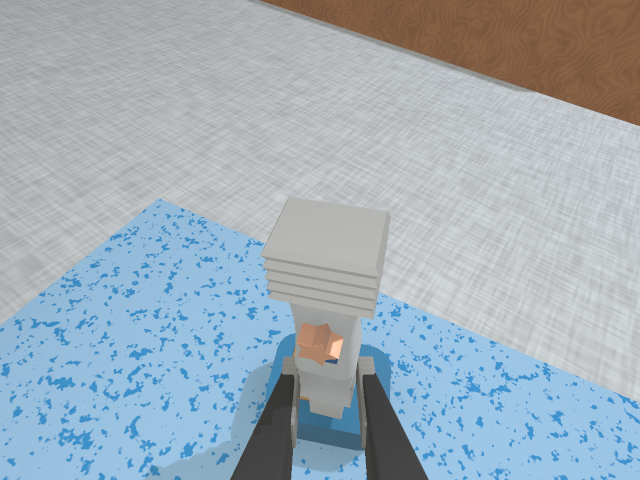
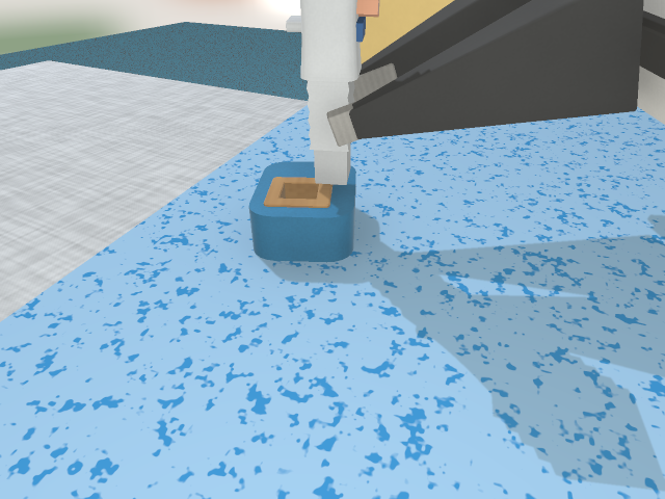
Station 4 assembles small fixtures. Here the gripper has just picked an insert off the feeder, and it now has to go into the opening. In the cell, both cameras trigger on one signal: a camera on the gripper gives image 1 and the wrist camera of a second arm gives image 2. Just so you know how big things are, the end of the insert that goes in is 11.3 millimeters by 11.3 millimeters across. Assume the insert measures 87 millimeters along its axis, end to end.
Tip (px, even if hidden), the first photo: (329, 401)
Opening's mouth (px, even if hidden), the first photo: (318, 372)
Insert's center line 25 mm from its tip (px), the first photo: (329, 368)
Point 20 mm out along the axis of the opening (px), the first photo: (322, 346)
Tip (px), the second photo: (333, 176)
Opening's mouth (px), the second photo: (299, 190)
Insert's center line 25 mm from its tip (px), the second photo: (332, 110)
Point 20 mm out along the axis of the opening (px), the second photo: (297, 135)
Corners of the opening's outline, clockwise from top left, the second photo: (284, 182), (319, 182), (316, 198), (279, 197)
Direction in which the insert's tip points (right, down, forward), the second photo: [0.01, 0.79, 0.62]
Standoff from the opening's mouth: 3 mm
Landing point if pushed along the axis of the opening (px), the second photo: (333, 183)
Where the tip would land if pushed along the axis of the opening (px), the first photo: (328, 404)
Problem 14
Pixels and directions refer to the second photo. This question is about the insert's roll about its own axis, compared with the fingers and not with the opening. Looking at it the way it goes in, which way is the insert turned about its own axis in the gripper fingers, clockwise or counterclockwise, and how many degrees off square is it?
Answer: 14° clockwise
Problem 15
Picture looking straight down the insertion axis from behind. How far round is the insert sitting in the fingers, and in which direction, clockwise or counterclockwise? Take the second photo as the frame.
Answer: 14° clockwise
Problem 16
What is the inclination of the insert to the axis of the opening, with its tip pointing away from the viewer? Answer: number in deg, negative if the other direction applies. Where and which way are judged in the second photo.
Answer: 6
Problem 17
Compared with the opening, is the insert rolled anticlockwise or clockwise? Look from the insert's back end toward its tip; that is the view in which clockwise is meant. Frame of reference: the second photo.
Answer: Clockwise
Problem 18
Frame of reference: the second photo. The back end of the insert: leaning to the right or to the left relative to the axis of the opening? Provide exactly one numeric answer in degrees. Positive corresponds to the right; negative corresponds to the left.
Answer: -1
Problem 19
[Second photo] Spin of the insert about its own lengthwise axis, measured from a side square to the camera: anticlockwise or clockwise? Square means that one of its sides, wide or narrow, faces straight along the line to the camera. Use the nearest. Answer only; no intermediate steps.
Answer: Clockwise
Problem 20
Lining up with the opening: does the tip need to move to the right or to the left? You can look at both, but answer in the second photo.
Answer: Left
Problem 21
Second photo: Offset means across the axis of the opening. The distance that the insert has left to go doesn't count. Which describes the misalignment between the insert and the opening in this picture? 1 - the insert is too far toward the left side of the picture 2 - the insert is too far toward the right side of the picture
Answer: 2
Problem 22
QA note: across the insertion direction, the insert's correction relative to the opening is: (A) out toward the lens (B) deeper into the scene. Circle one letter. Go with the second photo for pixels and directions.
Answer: A
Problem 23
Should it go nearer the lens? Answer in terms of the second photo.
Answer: Yes
